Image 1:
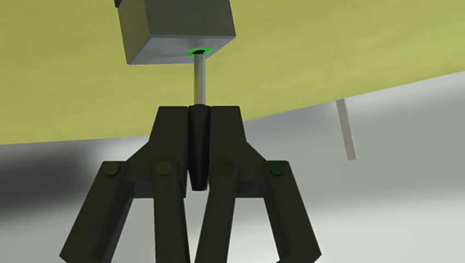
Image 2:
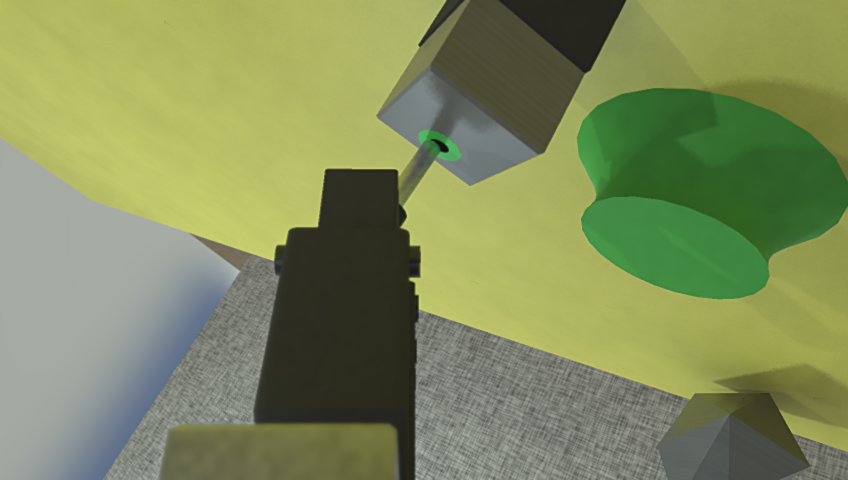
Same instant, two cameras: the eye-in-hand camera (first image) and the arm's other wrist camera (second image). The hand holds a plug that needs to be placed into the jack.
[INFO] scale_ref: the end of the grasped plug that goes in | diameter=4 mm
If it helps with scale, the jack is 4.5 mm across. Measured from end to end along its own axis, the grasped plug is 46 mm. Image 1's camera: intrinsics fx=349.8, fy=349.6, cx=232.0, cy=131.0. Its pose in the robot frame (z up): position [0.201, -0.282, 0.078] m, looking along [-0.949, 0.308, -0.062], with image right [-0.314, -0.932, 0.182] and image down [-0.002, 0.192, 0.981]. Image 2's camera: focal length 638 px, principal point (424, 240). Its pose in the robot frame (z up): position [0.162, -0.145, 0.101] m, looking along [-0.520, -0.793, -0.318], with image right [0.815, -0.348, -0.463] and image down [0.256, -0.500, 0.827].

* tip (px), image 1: (199, 54)
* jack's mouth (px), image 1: (198, 51)
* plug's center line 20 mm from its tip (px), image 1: (199, 112)
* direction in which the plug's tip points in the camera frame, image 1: [0.00, -1.00, 0.06]
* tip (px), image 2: (433, 145)
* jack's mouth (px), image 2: (439, 145)
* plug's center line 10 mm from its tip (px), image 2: (409, 179)
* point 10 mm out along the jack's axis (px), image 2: (416, 184)
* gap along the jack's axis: 0 mm
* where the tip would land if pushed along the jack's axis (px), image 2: (433, 143)
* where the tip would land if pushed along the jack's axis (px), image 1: (199, 52)
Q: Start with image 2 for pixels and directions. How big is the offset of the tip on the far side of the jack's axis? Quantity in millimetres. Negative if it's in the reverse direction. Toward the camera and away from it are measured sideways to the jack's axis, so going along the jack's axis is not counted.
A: +1
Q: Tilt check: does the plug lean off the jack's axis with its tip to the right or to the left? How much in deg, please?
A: 3 degrees right
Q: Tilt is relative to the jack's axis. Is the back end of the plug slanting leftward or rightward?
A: It slants leftward.
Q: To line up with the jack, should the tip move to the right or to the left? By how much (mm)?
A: 1 mm right
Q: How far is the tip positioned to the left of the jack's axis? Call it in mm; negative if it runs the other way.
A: +1
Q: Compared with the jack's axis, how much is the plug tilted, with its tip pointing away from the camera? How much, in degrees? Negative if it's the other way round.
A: +10
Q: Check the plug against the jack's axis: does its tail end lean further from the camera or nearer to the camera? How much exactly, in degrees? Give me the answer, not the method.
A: 10 degrees nearer
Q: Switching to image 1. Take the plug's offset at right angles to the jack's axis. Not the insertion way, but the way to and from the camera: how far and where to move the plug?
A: 1 mm closer to the camera
